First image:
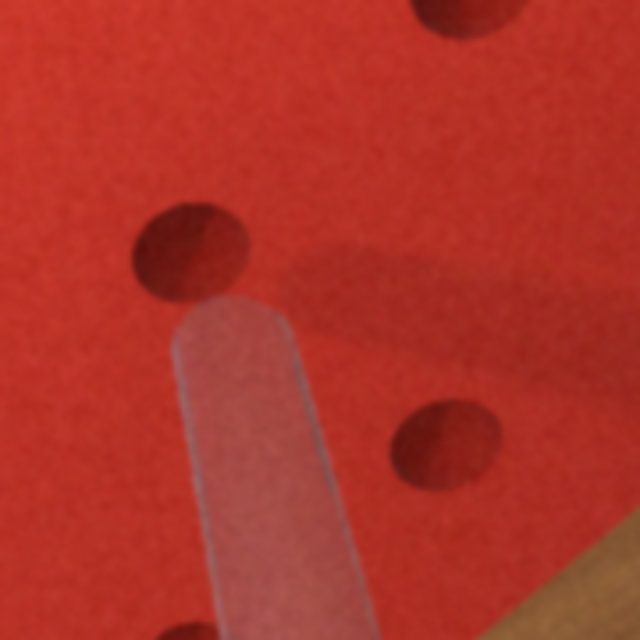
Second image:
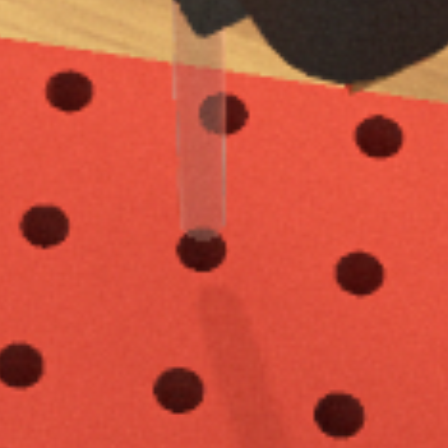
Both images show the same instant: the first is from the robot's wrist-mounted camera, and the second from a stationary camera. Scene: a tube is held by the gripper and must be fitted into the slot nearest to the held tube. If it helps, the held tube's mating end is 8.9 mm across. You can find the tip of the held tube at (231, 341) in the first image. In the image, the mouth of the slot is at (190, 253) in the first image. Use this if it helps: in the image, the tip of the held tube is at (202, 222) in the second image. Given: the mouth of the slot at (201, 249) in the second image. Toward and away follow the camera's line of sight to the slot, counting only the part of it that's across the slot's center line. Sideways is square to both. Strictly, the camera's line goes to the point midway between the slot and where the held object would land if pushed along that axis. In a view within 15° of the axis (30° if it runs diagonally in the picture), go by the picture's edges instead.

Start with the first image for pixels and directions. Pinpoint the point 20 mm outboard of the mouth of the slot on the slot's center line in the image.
(268, 401)
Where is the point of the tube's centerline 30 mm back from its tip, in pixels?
(296, 626)
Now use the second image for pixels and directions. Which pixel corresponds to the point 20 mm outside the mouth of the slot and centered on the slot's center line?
(209, 199)
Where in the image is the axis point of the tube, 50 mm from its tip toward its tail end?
(198, 53)
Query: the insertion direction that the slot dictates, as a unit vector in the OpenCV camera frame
[0.01, 0.40, 0.92]
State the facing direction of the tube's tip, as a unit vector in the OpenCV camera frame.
[0.09, 0.53, 0.84]
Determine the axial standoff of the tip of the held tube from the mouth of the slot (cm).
1.1 cm
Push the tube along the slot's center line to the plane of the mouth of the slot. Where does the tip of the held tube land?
(198, 251)
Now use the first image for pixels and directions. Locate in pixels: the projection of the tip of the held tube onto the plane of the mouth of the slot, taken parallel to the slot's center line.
(189, 261)
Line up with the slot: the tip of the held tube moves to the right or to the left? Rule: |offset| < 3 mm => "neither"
neither
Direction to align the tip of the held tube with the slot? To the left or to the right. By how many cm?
0.0 cm
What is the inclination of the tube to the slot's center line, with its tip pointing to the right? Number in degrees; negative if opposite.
+8
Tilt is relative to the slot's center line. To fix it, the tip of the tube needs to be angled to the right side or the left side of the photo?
It needs to be angled to the left side.
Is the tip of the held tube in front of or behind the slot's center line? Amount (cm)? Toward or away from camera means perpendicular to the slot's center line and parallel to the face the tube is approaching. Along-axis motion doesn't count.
Behind, 0.1 cm
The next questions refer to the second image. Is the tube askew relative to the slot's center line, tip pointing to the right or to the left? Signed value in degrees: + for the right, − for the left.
+6
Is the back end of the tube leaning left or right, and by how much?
Left, 6°
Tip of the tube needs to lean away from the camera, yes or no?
Yes
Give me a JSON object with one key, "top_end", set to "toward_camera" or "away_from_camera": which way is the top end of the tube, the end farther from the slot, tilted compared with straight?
{"top_end": "away_from_camera"}
